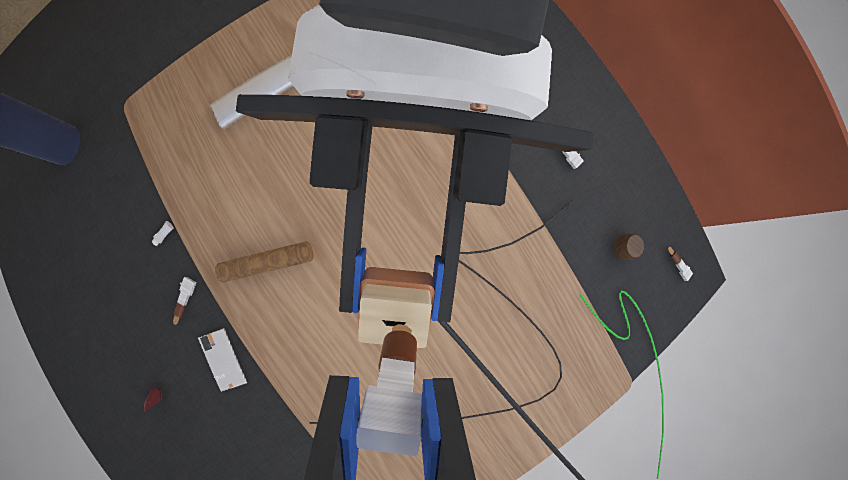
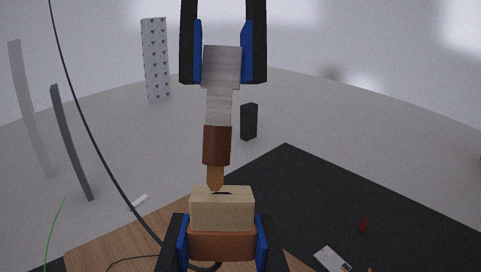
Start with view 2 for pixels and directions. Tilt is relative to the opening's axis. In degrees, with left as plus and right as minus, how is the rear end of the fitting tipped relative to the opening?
-2°
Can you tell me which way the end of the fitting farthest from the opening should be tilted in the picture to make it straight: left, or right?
Left
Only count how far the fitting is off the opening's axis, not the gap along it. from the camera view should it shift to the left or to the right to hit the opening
to the right
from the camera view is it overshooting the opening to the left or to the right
to the left
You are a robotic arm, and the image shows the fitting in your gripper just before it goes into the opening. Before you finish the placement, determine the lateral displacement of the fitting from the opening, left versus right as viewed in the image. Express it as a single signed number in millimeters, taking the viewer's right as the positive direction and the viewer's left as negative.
-2.6 mm
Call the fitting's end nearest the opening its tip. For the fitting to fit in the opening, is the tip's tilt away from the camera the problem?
No
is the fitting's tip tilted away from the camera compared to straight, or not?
no
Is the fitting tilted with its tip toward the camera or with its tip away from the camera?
It's tilted 2° with its tip toward the camera.
